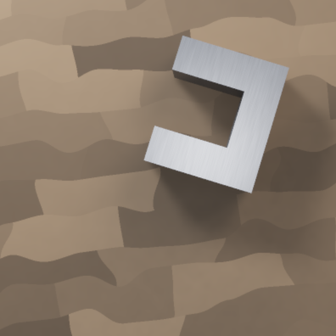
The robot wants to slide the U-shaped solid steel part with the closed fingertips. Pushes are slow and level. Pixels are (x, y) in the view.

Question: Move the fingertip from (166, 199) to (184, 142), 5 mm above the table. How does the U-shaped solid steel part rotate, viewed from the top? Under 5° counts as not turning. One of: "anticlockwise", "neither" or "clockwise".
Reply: clockwise

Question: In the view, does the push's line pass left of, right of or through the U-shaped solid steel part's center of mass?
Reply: Left of it

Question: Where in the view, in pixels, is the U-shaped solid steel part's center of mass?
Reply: (223, 118)

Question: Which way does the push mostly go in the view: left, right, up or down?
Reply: up
